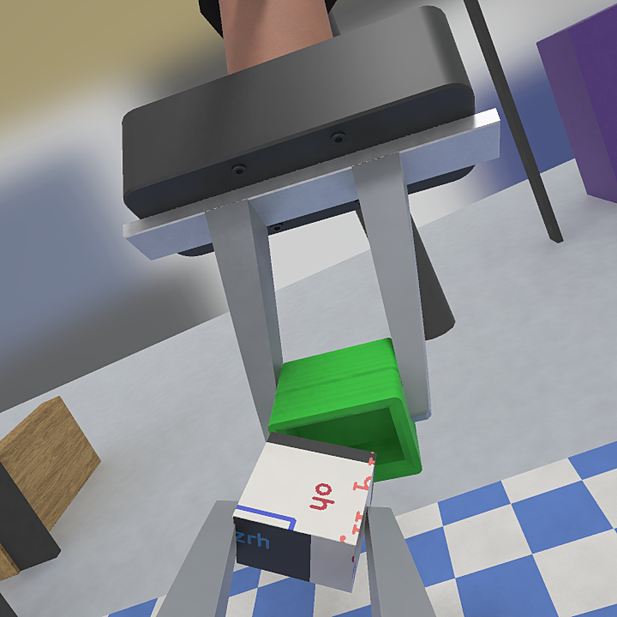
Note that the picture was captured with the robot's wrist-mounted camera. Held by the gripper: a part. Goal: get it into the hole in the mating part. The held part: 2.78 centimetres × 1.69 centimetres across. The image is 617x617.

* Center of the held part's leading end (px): (322, 465)
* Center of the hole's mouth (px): (345, 449)
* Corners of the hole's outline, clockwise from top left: (284, 434), (389, 411), (405, 464), (305, 484)
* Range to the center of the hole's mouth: 16.2 cm
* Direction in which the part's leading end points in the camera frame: [0.27, -0.50, 0.82]
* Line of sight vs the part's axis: 48°
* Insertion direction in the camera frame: [0.08, -0.42, 0.90]
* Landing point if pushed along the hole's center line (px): (323, 452)
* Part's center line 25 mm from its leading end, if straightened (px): (316, 539)

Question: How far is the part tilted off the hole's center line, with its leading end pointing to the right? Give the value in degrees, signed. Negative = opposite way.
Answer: +11

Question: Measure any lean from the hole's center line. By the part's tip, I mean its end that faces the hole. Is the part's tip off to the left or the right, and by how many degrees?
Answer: The right, 11°

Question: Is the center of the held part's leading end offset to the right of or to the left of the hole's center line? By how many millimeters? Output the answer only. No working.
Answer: Left, 6.0 mm

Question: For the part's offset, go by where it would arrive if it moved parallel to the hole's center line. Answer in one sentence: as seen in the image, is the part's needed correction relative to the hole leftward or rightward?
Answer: Its needed correction is rightward.

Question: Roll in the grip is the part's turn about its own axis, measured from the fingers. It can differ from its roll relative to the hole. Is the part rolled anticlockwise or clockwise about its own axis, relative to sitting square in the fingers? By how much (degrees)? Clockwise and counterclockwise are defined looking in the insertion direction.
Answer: Anticlockwise, 1°

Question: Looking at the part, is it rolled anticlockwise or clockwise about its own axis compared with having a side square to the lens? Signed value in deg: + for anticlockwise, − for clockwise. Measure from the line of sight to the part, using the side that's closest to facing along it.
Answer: +11

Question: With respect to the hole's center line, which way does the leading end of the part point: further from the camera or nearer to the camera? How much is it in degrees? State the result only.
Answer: Nearer, 6°

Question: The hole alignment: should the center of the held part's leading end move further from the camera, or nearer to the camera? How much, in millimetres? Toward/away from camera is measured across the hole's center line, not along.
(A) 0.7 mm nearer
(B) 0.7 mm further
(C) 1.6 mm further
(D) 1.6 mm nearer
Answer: D

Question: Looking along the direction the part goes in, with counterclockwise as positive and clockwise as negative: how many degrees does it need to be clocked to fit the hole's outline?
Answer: 20°

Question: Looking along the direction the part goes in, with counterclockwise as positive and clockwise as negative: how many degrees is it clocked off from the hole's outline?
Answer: -20°
